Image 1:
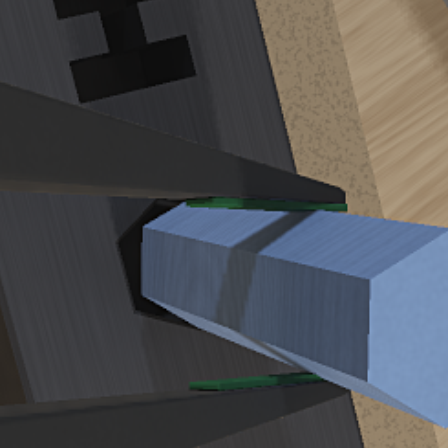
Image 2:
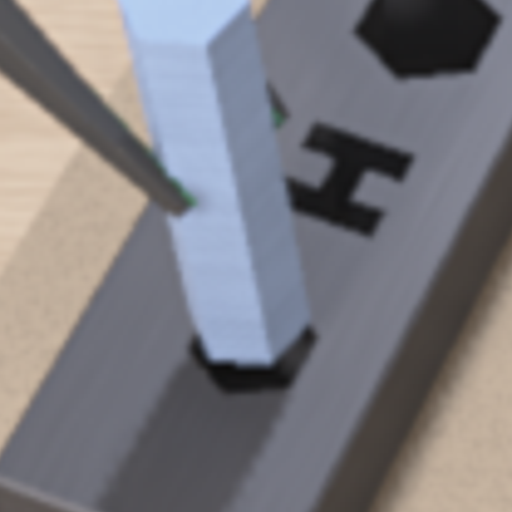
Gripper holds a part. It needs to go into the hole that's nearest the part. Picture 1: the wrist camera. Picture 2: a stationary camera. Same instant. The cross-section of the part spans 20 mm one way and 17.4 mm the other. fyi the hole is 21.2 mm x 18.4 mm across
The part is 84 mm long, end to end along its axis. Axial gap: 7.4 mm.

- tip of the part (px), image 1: (198,260)
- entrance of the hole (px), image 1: (183,260)
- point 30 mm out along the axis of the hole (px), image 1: (257,264)
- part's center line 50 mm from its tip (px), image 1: (321,294)
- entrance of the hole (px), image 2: (252,343)
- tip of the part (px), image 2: (250,316)
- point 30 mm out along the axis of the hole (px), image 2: (245,236)
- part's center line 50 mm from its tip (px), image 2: (211,134)
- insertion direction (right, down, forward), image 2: [0.01, 0.64, 0.77]
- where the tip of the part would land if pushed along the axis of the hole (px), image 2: (252,341)
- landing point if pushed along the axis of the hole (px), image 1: (181,259)

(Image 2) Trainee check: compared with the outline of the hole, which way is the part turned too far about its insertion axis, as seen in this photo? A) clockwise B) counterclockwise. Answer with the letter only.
A

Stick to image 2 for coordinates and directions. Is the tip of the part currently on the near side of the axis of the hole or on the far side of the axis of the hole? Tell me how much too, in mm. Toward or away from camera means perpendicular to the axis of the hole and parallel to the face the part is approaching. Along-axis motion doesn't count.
0 mm

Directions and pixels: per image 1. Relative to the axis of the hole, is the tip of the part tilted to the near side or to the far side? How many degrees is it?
far side, 3 degrees

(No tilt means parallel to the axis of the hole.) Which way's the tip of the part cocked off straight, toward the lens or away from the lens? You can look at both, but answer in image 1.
Away

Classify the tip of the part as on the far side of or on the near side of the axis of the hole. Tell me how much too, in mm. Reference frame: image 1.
0 mm
